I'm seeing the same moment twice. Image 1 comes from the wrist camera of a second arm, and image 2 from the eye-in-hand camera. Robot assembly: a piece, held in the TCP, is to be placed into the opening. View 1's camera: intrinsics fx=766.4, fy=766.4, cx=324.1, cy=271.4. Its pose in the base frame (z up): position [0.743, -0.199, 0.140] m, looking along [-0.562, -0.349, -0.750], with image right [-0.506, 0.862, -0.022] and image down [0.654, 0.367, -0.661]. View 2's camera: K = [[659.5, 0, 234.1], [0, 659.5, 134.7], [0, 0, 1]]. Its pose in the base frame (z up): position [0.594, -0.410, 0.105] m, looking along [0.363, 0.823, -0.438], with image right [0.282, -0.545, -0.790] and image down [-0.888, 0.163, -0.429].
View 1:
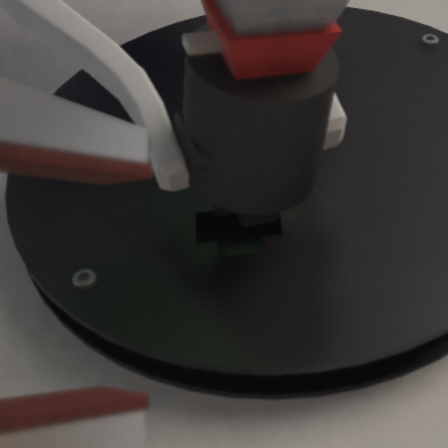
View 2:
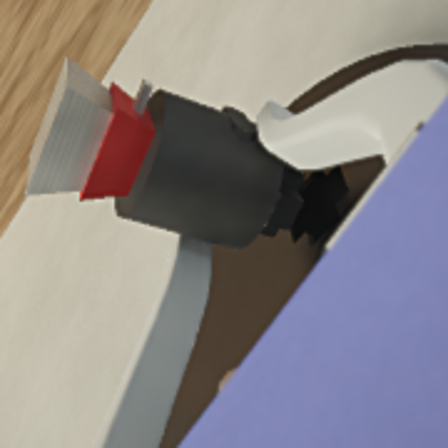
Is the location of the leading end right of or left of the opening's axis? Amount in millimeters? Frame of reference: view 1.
right, 3 mm

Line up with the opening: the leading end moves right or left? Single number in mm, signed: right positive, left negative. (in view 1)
-3

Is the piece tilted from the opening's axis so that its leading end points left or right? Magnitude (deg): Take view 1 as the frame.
left, 10°

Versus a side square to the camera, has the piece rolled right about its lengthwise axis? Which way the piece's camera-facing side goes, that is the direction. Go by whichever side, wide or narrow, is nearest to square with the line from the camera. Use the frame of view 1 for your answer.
yes

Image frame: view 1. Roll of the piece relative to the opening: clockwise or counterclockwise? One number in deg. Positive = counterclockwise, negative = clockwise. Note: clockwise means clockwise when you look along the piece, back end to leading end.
16

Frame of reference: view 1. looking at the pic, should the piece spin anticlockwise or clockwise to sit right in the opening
clockwise

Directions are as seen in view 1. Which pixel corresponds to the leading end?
(247, 198)

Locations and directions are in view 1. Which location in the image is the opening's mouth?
(238, 223)

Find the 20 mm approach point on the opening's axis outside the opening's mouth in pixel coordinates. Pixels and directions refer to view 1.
(228, 158)

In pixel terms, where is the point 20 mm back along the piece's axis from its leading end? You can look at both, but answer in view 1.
(255, 129)

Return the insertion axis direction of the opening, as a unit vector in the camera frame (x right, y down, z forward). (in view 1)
[0.02, 0.66, 0.75]

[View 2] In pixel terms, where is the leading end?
(285, 199)

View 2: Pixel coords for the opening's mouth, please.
(316, 203)

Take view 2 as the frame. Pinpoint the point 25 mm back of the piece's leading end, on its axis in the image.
(191, 169)

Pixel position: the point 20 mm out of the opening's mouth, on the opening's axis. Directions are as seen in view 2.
(252, 170)

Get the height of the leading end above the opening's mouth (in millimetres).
8 mm

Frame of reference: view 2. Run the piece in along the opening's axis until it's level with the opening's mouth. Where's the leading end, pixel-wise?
(308, 210)

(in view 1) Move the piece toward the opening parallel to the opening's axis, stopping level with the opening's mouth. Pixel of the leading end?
(250, 221)

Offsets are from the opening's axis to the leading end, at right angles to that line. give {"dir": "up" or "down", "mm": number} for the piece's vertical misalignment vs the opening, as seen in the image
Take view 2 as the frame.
{"dir": "down", "mm": 2}

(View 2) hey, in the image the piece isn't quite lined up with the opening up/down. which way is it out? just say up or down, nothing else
down

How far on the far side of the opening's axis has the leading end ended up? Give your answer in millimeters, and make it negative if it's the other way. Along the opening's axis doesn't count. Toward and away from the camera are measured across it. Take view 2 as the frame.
1

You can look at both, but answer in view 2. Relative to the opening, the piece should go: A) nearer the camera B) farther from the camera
A
